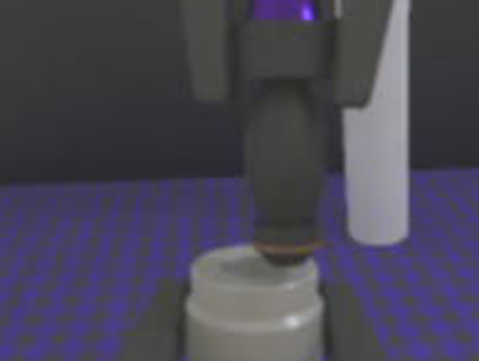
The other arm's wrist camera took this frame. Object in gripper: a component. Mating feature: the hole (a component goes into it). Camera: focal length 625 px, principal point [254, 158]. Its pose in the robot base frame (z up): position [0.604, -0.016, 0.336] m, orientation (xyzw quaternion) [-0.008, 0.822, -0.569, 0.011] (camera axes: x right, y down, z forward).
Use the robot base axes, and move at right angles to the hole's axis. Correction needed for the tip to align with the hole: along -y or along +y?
-y

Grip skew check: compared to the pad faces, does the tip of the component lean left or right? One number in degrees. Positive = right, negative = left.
1

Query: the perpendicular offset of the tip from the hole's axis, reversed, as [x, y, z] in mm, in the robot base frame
[7.5, -6.5, -1.1]

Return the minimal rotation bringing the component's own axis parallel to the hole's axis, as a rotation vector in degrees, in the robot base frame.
[-5, -1, 0]

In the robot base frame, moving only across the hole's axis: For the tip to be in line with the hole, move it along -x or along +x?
+x

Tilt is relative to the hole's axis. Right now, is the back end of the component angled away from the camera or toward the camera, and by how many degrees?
Away from the camera, 5 degrees

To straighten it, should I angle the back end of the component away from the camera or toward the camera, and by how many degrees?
Toward the camera, 5 degrees

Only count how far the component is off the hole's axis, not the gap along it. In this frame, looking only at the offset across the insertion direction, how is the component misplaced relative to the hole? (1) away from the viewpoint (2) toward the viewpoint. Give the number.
2
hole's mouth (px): [254, 264]
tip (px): [286, 262]
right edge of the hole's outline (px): [286, 265]
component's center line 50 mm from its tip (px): [284, 36]
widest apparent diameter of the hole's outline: 64 px
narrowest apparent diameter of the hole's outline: 23 px
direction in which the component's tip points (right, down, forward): [0.02, 1.00, 0.09]
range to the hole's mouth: 15.0 cm
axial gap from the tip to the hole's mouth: 3.1 mm
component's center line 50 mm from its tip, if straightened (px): [289, 35]
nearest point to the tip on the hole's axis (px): [254, 252]
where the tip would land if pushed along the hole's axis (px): [286, 275]
